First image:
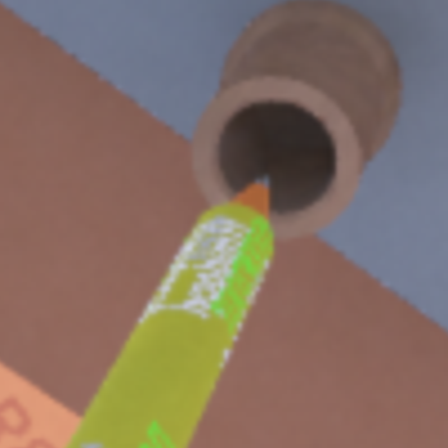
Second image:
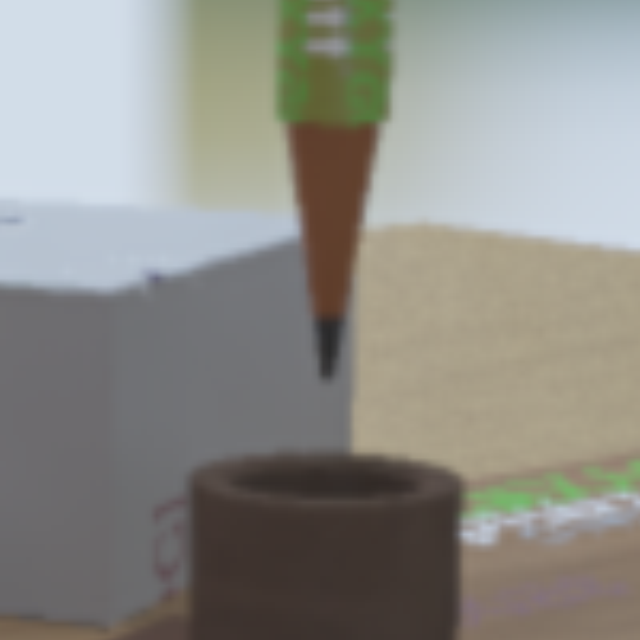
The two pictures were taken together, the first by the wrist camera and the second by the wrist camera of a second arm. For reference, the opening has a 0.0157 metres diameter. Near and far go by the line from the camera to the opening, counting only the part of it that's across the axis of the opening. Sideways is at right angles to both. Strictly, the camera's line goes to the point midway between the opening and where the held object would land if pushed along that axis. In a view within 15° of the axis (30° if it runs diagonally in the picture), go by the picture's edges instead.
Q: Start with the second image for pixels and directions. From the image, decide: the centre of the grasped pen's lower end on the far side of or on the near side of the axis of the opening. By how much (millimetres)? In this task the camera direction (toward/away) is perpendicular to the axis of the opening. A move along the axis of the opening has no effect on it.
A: 0.0 mm
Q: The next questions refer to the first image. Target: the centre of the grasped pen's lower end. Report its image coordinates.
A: (265, 180)
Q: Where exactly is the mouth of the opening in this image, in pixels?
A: (276, 159)
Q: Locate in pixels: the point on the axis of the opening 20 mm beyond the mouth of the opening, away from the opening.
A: (248, 213)
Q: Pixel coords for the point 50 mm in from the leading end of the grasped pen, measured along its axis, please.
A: (178, 349)
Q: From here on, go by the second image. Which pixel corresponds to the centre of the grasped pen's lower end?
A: (327, 380)
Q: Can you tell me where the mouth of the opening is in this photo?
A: (325, 477)
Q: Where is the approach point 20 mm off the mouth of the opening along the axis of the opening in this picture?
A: (330, 232)
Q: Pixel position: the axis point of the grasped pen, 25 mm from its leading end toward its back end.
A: (334, 69)
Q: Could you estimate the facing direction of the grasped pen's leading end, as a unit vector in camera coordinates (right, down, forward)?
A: [0.00, 0.98, 0.19]
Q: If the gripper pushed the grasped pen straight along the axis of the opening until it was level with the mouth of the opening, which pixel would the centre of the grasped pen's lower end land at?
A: (325, 477)
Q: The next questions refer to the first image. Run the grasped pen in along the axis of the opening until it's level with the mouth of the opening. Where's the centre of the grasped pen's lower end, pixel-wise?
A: (276, 159)
